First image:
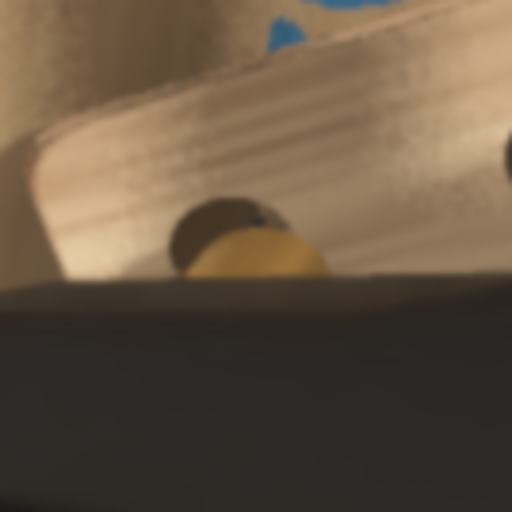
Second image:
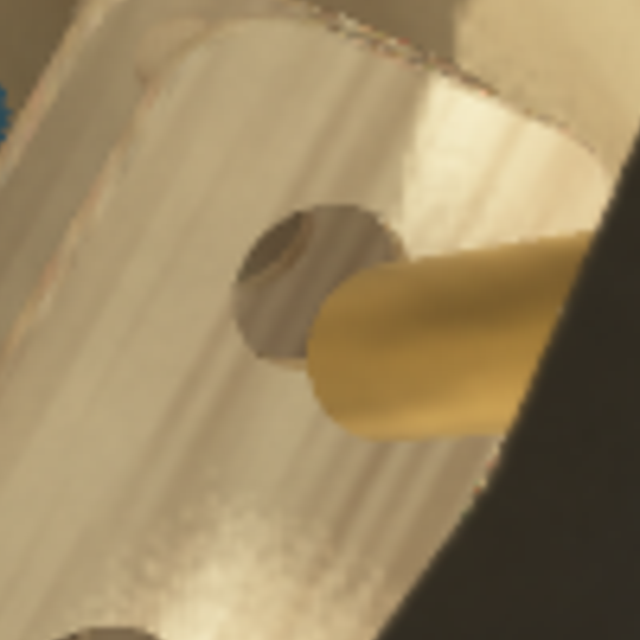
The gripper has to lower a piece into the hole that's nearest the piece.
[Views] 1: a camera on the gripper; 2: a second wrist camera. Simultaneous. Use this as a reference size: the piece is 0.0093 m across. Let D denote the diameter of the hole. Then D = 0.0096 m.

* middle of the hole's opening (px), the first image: (232, 249)
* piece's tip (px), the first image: (262, 282)
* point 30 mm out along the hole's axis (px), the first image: (297, 303)
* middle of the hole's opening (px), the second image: (322, 287)
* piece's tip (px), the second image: (395, 351)
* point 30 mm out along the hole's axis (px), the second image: (541, 456)
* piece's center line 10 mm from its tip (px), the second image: (487, 340)
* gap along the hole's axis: 13.4 mm
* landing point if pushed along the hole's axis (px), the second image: (305, 281)
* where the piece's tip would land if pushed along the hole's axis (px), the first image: (236, 260)

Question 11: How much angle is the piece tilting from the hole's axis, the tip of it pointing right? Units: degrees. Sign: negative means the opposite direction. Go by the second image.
-7.8

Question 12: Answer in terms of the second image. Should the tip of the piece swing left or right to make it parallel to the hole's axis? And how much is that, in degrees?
right, 7.8 deg

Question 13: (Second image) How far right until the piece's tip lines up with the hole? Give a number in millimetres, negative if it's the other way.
0.9

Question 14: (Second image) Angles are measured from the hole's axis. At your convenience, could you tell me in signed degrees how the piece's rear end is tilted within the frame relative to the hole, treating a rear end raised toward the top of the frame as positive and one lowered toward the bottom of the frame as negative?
+18.1°

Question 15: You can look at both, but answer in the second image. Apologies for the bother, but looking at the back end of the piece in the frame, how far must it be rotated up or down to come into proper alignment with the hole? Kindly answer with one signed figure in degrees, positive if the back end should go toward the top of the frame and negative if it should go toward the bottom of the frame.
-18.1°
